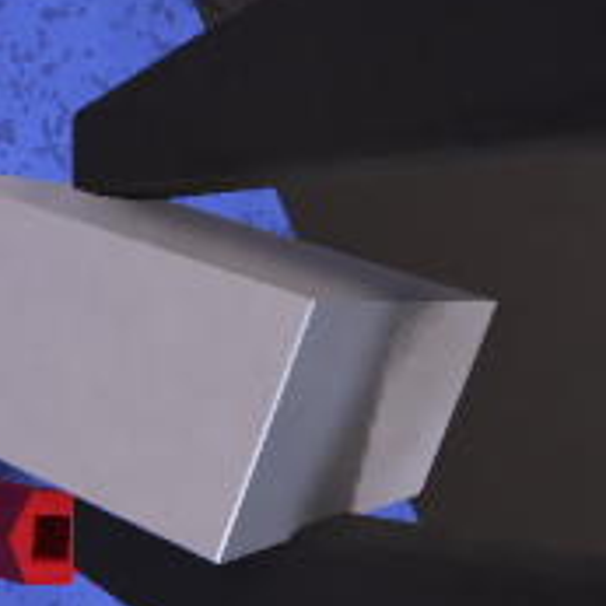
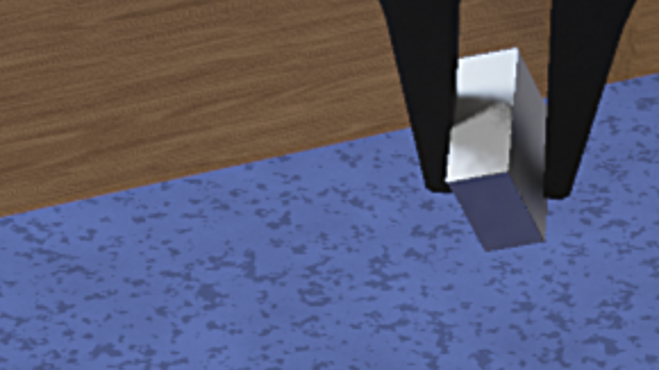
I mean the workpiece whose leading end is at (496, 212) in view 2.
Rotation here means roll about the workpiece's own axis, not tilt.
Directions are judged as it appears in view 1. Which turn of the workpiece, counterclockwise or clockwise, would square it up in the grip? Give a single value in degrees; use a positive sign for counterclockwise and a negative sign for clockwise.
+19.7
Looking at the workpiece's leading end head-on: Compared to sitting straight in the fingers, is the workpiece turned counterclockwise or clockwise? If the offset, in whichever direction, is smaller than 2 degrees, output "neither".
counterclockwise
